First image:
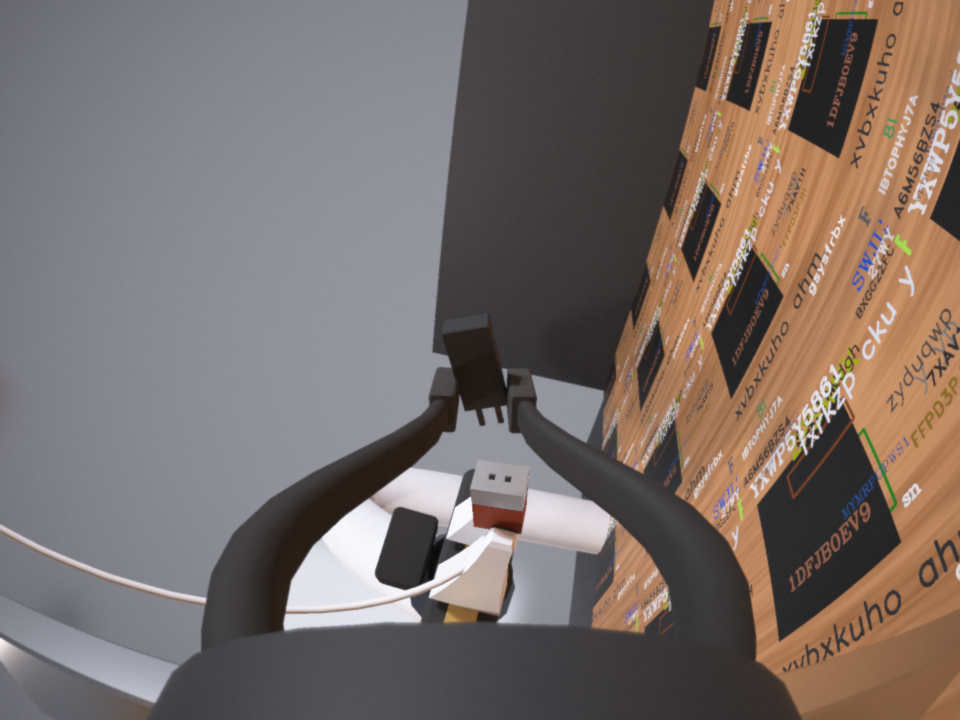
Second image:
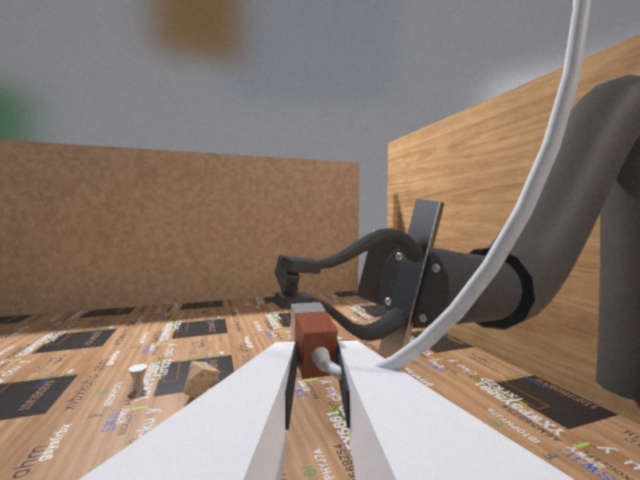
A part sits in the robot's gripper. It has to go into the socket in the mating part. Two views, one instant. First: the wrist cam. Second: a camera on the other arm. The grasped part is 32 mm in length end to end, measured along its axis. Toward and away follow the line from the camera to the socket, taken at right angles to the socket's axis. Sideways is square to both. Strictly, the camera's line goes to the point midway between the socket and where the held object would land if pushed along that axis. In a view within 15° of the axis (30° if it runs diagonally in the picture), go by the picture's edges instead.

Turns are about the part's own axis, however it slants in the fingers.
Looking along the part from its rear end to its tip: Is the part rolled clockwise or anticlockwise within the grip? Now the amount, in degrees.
1° clockwise
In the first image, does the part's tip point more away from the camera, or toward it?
away
